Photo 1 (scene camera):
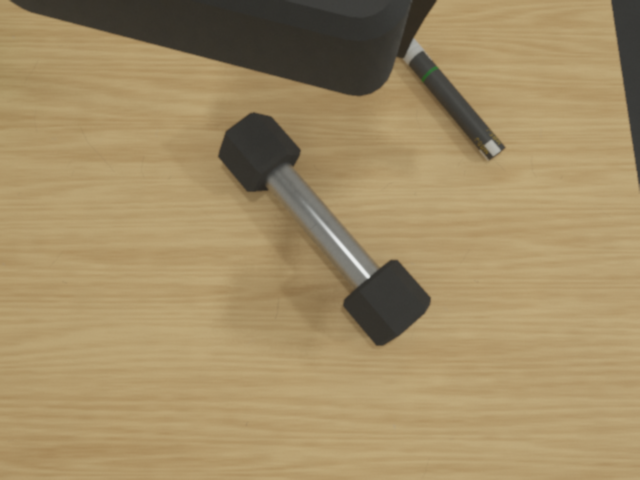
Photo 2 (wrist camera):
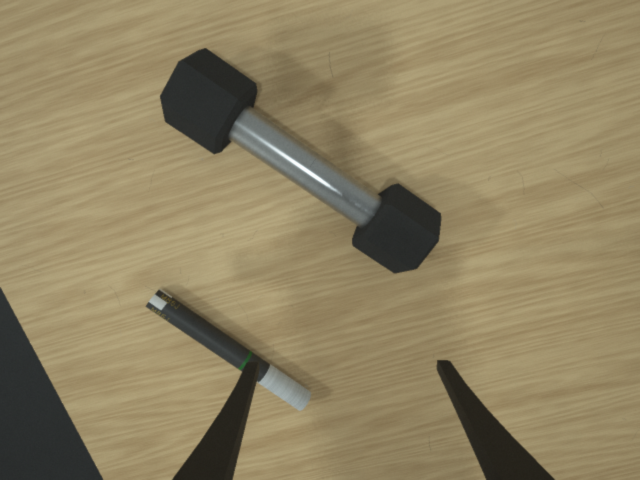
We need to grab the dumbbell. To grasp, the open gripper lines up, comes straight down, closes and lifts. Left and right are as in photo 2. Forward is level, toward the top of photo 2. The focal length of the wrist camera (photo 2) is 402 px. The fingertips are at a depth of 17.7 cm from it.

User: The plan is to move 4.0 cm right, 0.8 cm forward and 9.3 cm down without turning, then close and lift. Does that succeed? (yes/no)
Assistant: no

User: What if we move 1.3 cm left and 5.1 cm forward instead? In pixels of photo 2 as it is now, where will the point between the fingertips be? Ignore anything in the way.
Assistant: (317, 254)

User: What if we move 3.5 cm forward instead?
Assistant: (349, 291)

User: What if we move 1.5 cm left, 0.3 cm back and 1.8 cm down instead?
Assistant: (315, 349)

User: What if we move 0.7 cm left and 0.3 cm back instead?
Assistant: (332, 370)
